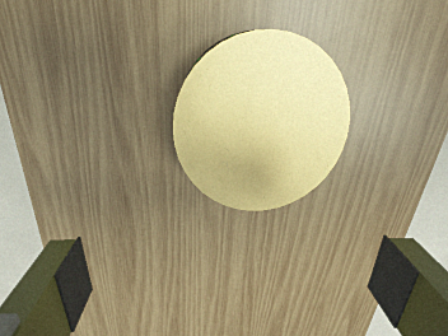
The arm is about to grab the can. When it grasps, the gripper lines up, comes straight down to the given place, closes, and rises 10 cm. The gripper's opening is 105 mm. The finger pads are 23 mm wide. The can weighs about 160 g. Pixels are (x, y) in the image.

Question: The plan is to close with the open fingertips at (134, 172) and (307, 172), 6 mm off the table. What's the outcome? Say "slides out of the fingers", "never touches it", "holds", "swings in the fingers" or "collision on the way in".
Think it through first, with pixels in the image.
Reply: Way in: a finger hits the can at (326, 170).
Answer: collision on the way in
